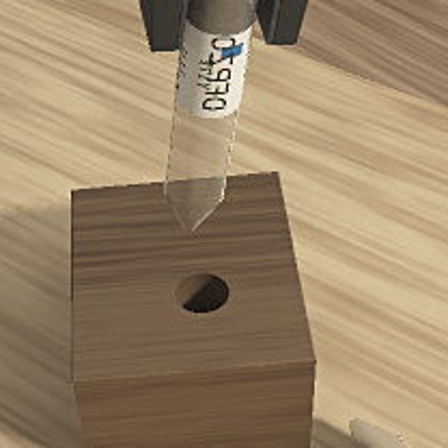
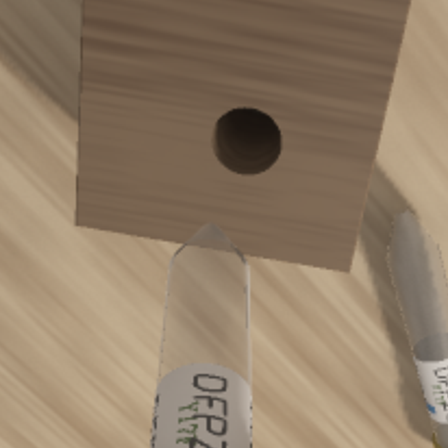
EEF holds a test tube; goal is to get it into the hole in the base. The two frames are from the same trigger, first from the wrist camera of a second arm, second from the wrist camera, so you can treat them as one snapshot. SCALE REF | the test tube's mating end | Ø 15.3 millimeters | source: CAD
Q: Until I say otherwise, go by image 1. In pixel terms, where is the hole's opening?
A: x=202, y=292
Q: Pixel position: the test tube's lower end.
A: x=189, y=225
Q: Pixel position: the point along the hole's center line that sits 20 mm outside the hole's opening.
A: x=199, y=244
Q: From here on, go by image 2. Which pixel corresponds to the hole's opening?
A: x=246, y=141
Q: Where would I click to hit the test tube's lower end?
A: x=210, y=231
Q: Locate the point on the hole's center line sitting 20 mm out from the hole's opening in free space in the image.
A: x=236, y=176
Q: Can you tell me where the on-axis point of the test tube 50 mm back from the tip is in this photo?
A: x=203, y=411
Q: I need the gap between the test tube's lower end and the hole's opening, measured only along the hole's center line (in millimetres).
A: 34.1 mm
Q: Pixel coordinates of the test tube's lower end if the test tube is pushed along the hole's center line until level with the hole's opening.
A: x=231, y=166
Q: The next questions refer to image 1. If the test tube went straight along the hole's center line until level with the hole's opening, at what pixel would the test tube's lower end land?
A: x=194, y=309
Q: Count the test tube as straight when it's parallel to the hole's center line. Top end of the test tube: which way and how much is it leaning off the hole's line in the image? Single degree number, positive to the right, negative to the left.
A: 8°
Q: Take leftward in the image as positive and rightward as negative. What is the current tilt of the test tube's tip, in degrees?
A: 8°
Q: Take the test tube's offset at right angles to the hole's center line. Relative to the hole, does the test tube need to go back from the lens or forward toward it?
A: Back from the lens, 6.6 mm.
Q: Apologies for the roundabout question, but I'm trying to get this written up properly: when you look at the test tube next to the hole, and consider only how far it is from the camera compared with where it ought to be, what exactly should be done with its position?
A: Move it farther from the camera
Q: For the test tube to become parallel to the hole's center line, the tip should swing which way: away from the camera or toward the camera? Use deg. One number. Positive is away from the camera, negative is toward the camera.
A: -7
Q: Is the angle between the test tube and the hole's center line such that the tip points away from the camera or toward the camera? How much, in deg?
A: away, 7°
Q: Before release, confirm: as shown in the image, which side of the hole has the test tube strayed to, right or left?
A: Left
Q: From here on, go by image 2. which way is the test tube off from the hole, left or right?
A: left
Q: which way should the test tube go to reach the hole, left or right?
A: right
